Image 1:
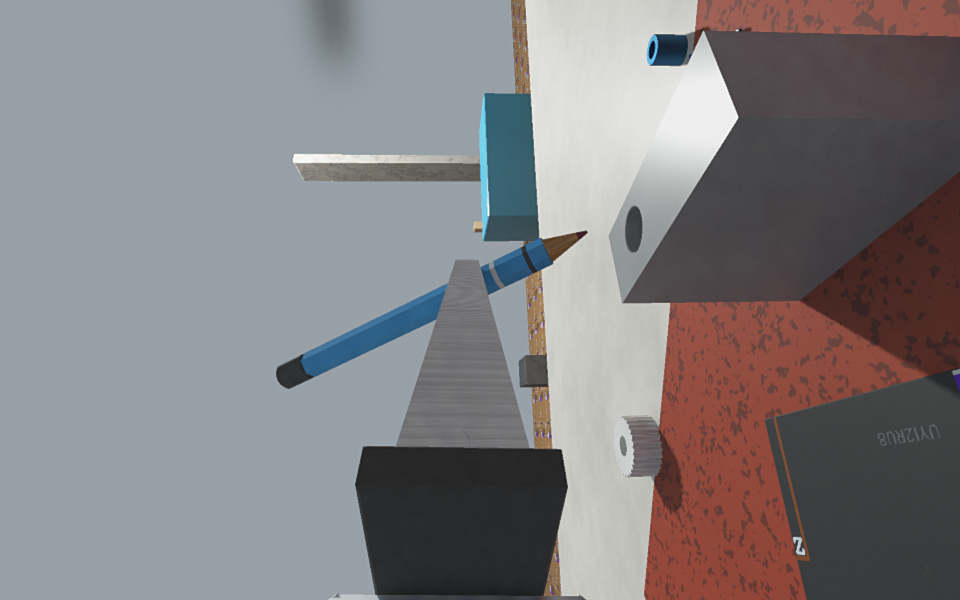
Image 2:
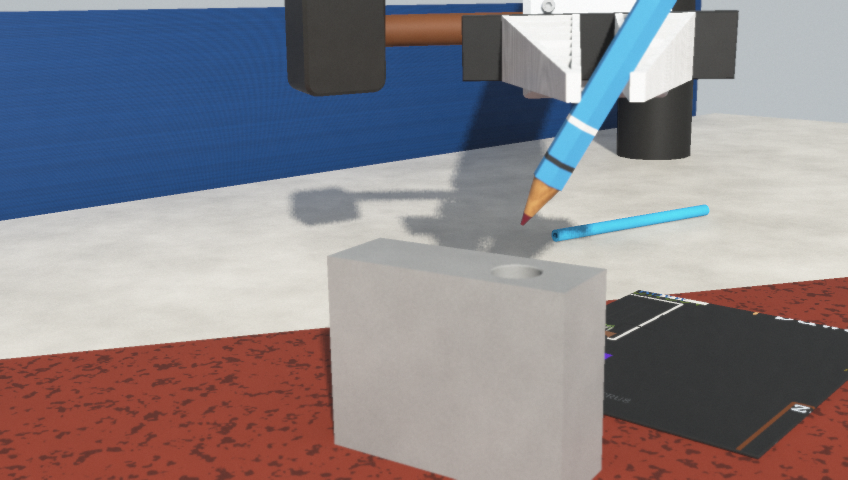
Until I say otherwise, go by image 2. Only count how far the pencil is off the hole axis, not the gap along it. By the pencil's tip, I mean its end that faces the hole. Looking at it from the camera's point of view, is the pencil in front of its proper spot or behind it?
front
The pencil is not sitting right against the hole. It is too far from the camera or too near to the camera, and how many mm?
Too near to the camera, by 1.8 mm.
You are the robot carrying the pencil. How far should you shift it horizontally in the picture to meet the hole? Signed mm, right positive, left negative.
-1.4 mm
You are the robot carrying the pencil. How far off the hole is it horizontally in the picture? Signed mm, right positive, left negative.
+1.4 mm
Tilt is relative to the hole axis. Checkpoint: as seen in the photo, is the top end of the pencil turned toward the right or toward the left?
right
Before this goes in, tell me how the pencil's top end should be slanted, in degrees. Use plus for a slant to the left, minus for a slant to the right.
+30°
